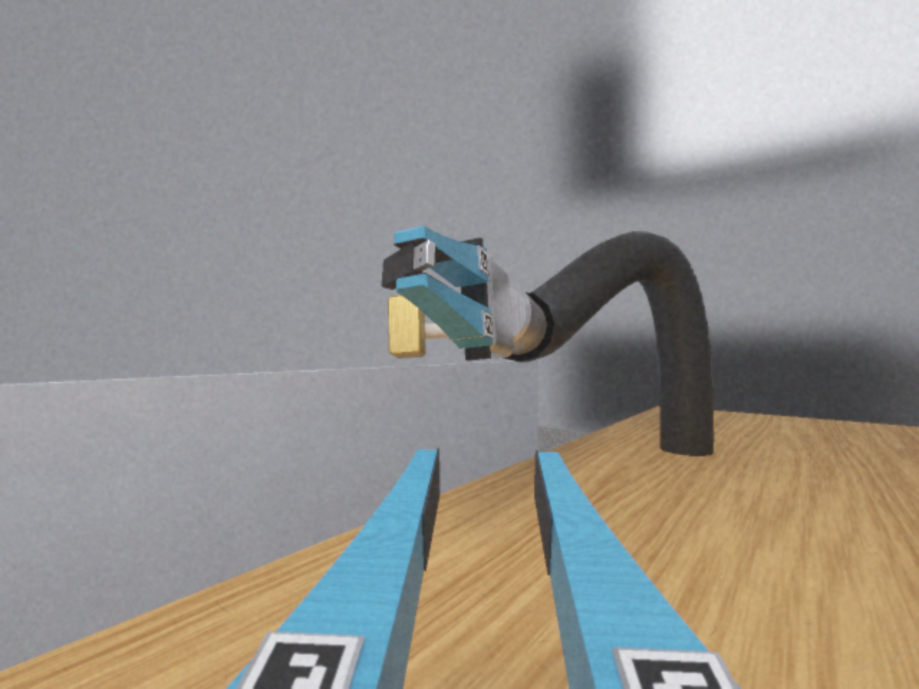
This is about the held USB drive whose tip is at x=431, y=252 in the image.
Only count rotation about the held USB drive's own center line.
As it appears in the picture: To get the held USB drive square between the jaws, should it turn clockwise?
no
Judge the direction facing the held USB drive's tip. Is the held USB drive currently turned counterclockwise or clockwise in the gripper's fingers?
clockwise
